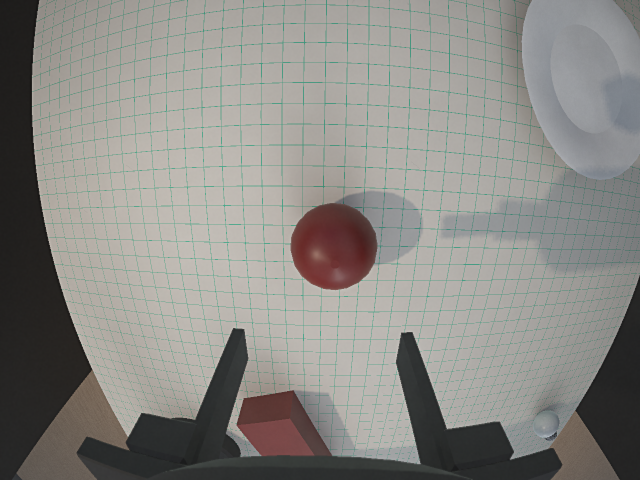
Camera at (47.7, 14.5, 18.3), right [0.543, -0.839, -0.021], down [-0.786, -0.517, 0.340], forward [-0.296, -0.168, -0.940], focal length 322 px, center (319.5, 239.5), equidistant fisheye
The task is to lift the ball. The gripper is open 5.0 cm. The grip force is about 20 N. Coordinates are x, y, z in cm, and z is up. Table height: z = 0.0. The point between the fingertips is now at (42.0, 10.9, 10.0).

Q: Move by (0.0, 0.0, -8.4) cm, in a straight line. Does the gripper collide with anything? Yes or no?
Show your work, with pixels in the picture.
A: Path of the gripper's tip: (322, 347) to (324, 251)
Height above the table: 10.0 cm to 1.7 cm
After 6.7 cm, a finger hits the ball at (374, 253).
Answer: Yes
